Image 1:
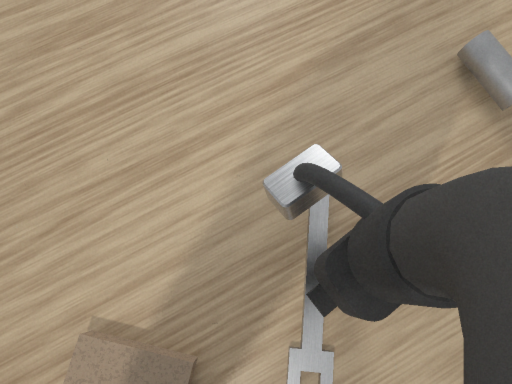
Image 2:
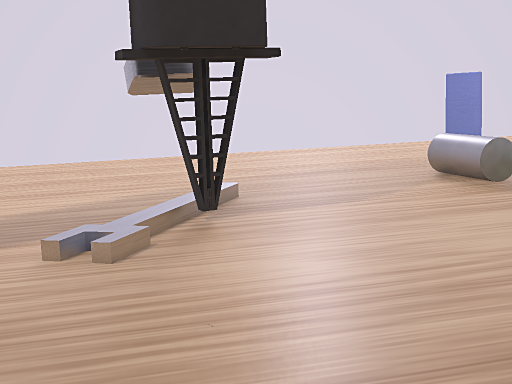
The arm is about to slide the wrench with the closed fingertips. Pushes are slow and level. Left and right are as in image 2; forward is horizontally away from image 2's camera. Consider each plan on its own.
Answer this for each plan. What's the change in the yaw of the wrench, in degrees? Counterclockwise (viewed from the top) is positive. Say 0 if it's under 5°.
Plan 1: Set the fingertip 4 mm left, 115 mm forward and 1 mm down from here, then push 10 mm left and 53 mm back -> 0
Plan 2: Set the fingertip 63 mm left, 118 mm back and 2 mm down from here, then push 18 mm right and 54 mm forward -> 0
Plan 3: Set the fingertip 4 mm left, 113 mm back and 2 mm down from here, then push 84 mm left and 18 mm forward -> -22
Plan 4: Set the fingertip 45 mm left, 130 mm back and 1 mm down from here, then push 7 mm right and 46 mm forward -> 0
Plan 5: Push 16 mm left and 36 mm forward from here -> 10
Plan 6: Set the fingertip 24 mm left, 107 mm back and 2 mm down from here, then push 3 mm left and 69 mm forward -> 0
